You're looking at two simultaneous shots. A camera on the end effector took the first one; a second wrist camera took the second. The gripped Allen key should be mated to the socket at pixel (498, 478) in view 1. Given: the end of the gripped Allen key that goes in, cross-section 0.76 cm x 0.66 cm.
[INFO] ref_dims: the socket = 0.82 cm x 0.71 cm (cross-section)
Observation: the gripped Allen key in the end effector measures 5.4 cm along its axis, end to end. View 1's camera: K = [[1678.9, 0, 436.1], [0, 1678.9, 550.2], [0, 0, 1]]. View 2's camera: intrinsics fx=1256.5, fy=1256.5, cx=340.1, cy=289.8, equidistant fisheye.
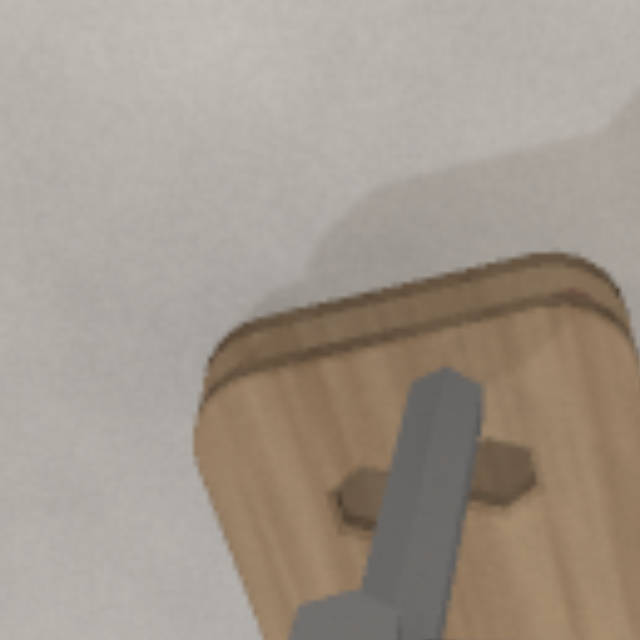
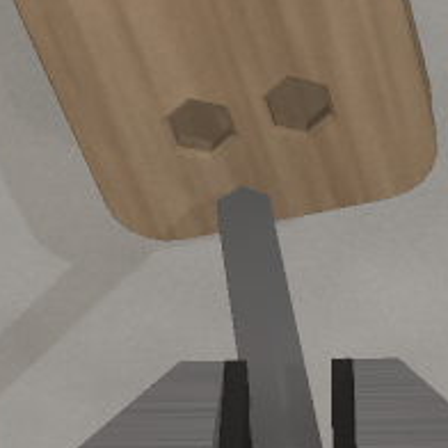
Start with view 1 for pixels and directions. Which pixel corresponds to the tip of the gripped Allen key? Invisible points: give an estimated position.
(448, 398)
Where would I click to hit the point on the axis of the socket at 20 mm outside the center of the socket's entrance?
(509, 600)
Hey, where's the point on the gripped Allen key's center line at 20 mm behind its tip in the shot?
(418, 536)
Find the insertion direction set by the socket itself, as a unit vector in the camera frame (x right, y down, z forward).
[-0.02, -0.56, 0.83]
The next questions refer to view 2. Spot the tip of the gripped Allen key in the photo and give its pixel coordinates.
(243, 209)
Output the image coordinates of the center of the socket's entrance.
(200, 130)
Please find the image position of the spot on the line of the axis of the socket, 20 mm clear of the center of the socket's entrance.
(186, 236)
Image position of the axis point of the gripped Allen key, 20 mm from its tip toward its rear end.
(260, 305)
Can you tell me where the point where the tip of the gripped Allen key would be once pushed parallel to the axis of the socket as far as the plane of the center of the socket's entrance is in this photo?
(244, 196)
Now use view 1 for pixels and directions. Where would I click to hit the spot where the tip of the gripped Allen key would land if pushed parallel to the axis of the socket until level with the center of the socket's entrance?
(447, 384)
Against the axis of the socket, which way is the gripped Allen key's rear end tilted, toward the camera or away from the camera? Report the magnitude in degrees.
5° away
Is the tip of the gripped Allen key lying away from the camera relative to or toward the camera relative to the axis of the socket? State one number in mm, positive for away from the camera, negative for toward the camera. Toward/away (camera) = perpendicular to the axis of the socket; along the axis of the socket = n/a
-10.7
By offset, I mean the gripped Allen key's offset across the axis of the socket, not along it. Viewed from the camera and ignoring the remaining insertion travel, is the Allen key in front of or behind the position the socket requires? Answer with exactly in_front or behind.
in_front
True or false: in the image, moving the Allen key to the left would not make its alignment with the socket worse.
False
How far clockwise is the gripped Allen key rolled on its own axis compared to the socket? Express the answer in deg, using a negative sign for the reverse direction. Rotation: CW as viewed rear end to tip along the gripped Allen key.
13
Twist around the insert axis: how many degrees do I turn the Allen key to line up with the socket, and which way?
13°, counterclockwise
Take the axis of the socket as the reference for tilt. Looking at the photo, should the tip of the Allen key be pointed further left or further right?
It should be pointed further left.
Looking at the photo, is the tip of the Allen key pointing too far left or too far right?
It's pointing too far right.
